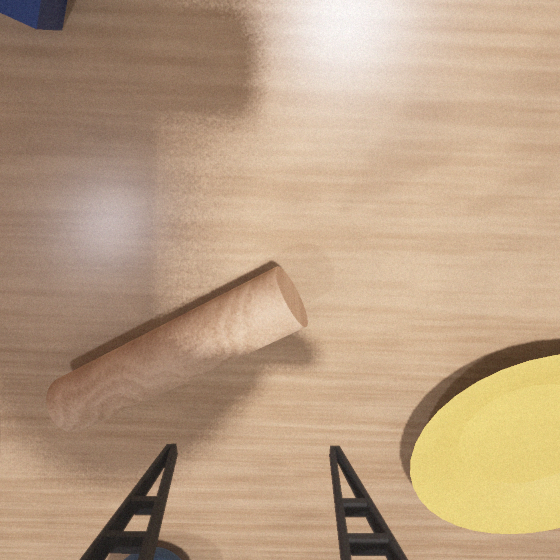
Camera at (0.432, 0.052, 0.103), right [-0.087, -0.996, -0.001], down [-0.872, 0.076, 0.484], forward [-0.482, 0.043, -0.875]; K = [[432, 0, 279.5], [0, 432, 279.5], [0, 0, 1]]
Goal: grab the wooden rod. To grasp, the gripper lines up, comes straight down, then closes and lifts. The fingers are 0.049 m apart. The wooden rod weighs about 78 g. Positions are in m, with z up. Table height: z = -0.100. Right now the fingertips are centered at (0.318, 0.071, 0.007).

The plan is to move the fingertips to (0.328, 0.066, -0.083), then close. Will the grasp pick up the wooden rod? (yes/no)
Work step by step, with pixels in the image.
Open fingertips: (220, 282) and (320, 283)
Their height above the table: 0.017 m
Way in: clear.
The fingers overlap it by 0.015 m from their tips.
They meet a corner or a slope.
That's too steep for friction to hold.
Answer: no

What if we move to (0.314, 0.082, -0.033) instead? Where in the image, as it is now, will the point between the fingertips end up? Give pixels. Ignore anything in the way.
(232, 375)

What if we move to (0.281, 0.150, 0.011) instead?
(48, 539)
